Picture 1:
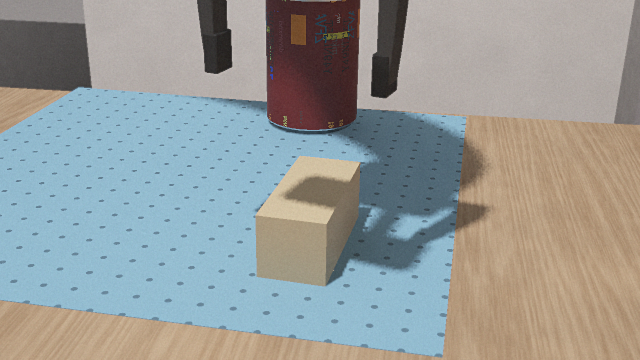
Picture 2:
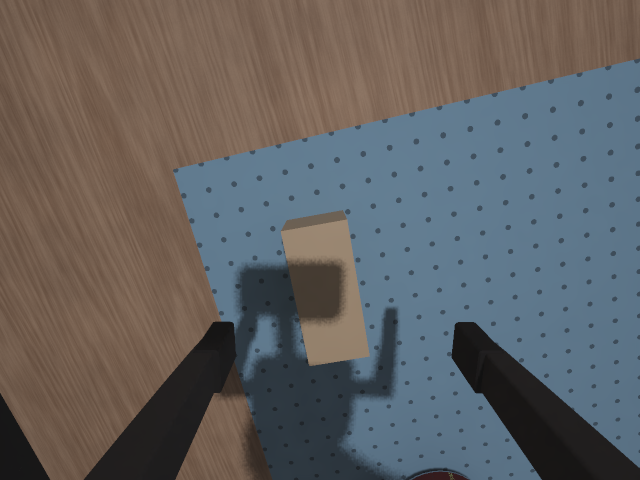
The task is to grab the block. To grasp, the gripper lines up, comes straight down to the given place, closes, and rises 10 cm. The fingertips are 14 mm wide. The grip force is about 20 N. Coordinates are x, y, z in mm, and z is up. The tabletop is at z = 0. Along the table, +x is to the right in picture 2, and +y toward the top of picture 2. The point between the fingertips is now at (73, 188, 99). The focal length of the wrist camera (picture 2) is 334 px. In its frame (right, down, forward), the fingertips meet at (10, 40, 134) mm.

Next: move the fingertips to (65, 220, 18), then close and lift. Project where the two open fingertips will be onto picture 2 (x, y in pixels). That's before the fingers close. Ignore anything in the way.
(252, 223) and (394, 224)

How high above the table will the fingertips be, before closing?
18 mm

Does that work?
Yes

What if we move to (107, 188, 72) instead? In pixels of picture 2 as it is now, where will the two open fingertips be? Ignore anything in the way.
(320, 310) and (502, 311)

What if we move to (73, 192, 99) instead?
(234, 329) and (453, 329)

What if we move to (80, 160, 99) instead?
(257, 399) and (464, 400)

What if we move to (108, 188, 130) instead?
(324, 393) and (606, 394)

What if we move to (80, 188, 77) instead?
(263, 315) and (450, 315)

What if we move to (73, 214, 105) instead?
(227, 283) and (465, 284)

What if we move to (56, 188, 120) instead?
(169, 372) and (426, 373)

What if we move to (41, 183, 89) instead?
(169, 337) and (370, 338)
